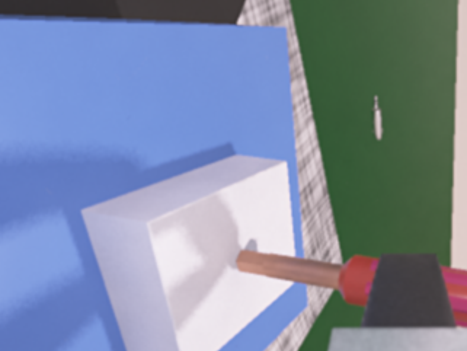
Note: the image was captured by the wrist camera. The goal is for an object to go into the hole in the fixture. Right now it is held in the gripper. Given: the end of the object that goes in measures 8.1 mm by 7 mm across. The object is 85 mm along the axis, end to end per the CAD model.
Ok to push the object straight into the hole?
No. Roll the object 7 deg clockwise, as seen from its back end. Shift the object 3.9 mm toward the top of the picture and 7.0 mm away from the viewer. Then slide it straight in.
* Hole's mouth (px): (252, 250)
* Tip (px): (242, 260)
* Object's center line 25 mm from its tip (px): (312, 272)
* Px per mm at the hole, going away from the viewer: 1.7
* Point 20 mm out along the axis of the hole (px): (305, 260)
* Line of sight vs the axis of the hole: 56 deg
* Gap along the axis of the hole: 1.5 mm
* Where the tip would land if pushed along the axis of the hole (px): (238, 259)
